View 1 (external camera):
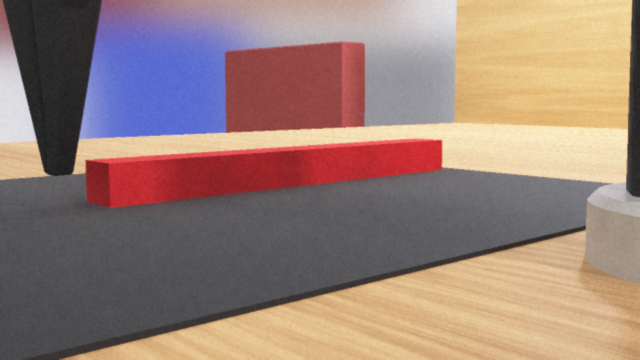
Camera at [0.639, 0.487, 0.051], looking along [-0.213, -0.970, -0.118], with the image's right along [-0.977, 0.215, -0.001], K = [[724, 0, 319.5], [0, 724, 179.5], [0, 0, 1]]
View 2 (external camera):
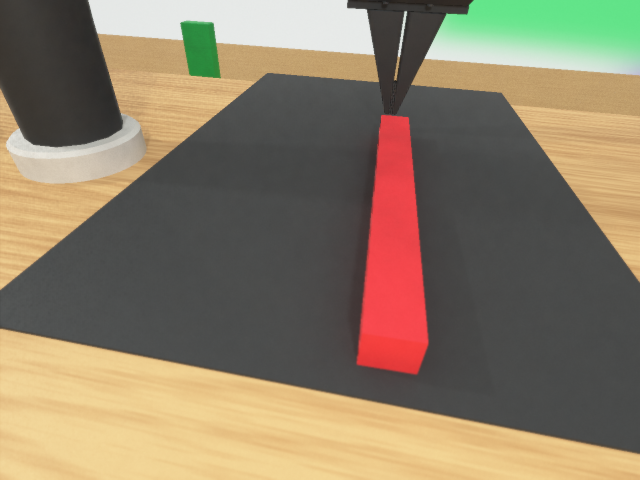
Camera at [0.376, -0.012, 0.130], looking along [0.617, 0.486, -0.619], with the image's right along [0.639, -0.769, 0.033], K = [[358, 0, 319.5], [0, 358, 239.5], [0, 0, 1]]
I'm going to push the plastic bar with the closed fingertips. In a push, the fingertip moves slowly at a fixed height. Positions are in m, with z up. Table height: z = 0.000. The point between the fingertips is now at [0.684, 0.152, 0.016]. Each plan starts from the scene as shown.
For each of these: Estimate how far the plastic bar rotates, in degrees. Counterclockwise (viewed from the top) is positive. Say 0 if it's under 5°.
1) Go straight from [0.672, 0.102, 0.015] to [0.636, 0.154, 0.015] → 18
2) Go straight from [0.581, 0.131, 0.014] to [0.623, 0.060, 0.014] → -29
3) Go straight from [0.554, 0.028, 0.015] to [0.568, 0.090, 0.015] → 0
